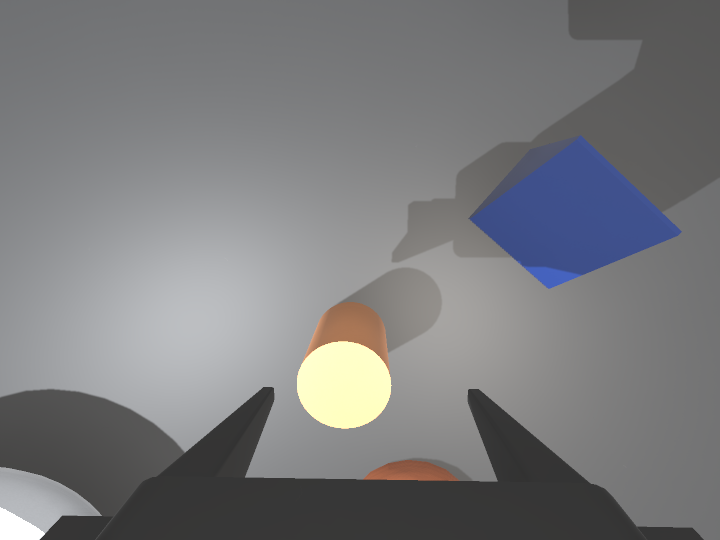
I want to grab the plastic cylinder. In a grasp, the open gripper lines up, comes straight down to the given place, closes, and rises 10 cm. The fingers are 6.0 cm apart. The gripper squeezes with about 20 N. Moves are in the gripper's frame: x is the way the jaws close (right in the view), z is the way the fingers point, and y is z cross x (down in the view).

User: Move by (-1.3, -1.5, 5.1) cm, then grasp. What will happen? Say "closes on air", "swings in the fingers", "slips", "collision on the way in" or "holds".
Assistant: closes on air

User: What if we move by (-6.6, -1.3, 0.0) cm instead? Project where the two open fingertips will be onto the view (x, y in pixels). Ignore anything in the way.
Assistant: (62, 352) and (254, 354)

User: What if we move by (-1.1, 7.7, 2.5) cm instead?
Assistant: (271, 530) and (415, 533)

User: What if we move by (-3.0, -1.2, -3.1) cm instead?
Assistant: (106, 412) and (368, 415)

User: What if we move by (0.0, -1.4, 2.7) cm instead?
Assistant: (290, 320) and (451, 321)
